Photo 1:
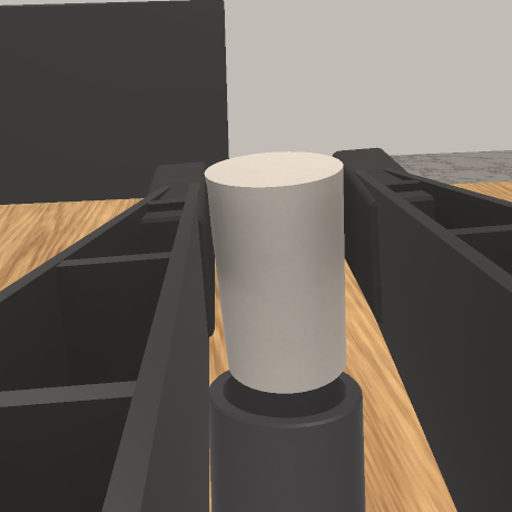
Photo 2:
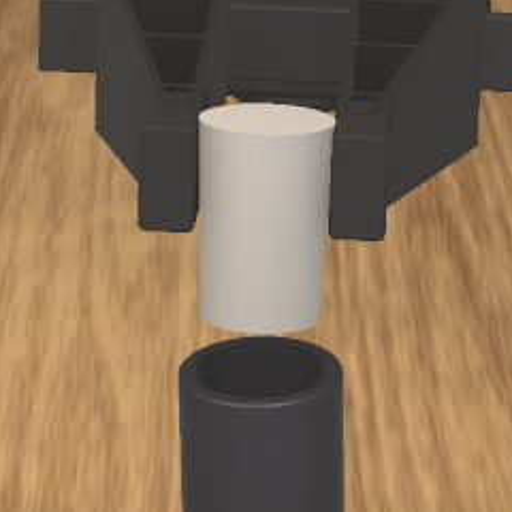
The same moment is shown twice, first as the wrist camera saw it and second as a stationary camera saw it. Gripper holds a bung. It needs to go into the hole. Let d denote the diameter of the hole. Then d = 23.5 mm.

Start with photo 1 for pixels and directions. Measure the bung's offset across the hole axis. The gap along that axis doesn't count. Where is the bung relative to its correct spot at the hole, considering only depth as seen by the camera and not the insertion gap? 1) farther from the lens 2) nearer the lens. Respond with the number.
2
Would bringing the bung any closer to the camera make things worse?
Yes
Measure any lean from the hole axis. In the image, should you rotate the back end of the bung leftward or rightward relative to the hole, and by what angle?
Rightward, 2°
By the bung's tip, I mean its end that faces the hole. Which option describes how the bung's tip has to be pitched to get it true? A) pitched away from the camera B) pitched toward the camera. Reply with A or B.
B
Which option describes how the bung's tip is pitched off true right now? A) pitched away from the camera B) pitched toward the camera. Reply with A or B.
A
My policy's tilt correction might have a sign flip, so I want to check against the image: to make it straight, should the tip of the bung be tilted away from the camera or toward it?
The tip should be tilted toward the camera.
